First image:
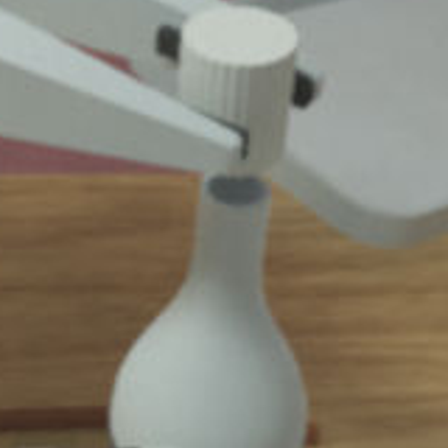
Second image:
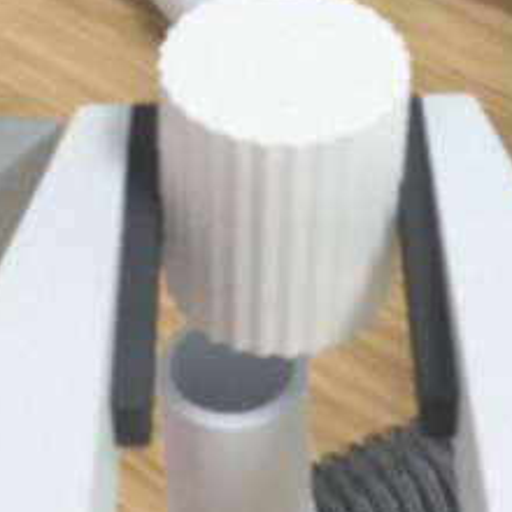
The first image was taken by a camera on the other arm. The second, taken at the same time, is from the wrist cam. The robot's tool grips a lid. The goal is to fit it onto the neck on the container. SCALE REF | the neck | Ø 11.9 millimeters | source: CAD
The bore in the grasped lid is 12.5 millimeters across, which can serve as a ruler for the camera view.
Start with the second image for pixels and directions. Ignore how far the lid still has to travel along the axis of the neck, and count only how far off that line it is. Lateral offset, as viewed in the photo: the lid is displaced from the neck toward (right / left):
Right
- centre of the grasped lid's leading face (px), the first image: (230, 144)
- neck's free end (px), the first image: (236, 187)
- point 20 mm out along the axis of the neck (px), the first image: (249, 81)
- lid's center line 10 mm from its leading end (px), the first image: (235, 90)
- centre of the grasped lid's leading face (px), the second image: (278, 267)
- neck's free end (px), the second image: (232, 364)
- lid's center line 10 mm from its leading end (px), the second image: (281, 167)
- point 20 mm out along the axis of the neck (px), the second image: (222, 171)
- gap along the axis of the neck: 1.0 cm
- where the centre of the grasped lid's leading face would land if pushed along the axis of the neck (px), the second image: (280, 362)
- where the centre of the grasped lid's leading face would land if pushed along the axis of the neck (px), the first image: (223, 198)
